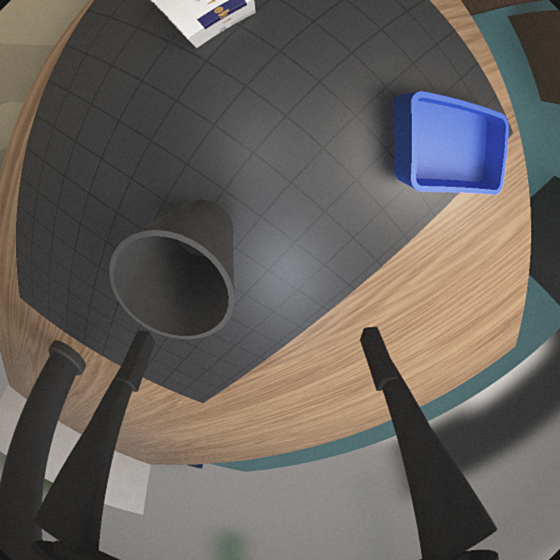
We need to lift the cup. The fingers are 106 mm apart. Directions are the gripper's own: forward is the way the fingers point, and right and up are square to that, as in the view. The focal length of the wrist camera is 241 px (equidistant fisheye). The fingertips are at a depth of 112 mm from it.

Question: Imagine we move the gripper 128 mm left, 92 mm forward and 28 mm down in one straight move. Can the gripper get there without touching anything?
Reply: No.

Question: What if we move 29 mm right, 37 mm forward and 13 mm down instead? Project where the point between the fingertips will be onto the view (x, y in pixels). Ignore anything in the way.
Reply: (303, 306)

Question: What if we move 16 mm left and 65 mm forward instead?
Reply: (235, 266)
